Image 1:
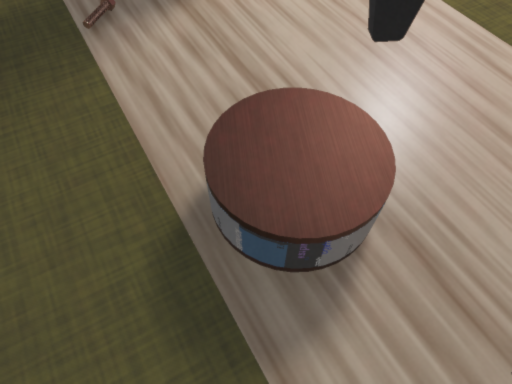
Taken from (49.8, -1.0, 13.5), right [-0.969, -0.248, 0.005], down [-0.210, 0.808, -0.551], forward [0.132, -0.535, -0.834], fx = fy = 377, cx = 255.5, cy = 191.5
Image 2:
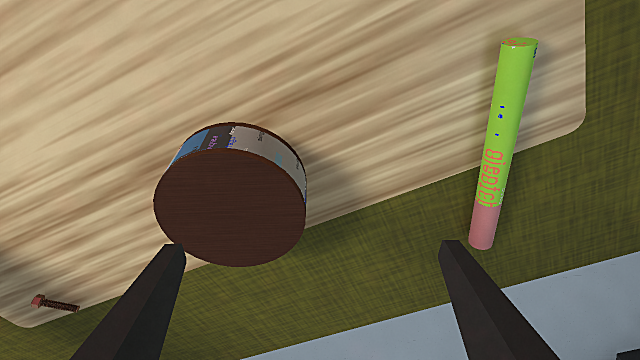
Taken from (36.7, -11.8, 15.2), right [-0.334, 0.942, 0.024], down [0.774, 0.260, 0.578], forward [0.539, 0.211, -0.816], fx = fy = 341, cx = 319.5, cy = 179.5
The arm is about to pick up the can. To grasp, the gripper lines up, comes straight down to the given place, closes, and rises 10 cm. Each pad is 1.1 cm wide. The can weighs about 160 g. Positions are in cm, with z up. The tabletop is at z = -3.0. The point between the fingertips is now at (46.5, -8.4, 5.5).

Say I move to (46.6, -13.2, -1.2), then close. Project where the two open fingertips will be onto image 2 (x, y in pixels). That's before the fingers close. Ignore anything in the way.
(130, 139) and (323, 138)

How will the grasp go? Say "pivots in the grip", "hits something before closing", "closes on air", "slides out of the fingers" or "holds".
slides out of the fingers
